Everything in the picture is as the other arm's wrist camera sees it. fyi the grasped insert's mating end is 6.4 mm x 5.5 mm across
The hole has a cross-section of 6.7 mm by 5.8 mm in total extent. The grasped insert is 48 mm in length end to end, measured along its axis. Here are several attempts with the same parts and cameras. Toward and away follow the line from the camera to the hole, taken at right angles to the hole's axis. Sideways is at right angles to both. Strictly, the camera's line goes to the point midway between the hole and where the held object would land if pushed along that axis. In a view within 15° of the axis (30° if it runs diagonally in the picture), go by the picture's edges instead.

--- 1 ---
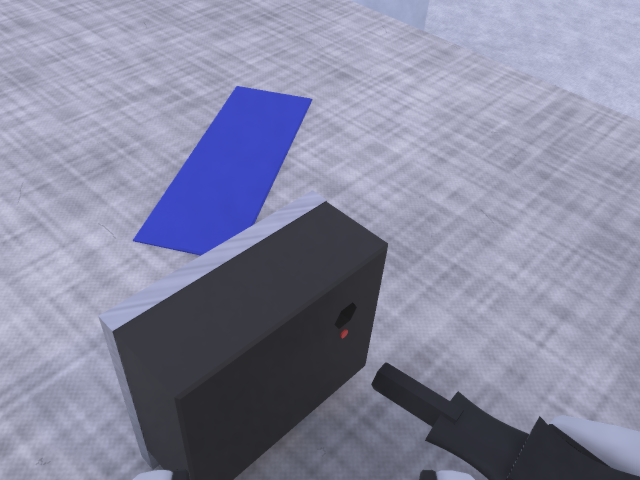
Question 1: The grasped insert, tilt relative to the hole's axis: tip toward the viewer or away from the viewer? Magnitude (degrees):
Toward, 4 deg

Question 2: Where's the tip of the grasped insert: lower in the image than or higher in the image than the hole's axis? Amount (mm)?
Lower, 5.0 mm

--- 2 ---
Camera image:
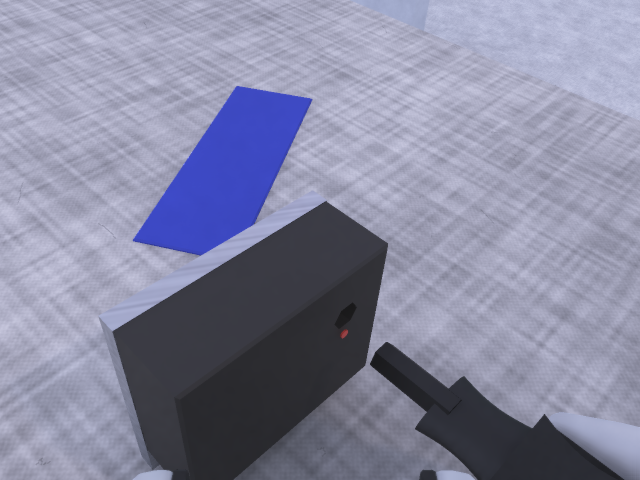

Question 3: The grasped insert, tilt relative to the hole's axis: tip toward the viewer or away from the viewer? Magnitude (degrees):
Away, 2 deg

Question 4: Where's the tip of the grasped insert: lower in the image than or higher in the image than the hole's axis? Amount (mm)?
Lower, 1.6 mm

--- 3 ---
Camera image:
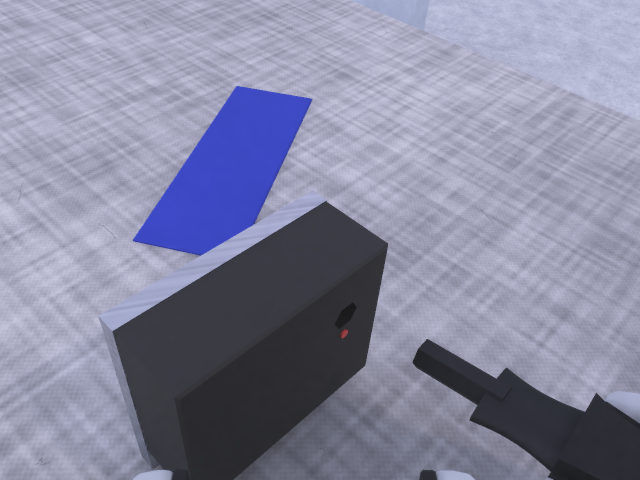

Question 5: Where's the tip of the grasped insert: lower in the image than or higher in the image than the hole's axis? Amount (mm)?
Higher, 3.4 mm

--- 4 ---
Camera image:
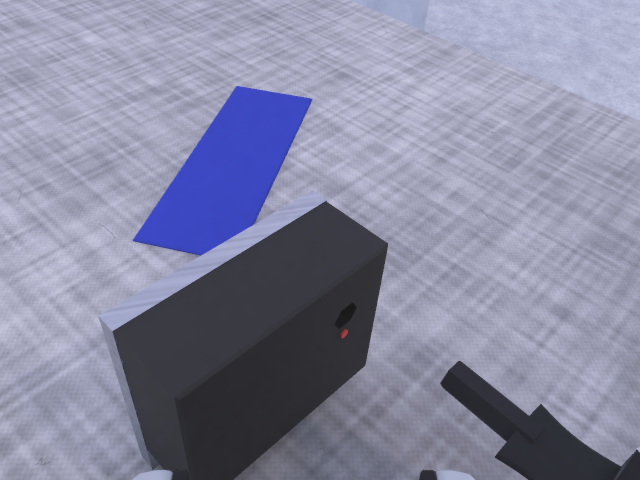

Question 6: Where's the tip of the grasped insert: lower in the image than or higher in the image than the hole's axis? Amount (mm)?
Higher, 3.6 mm
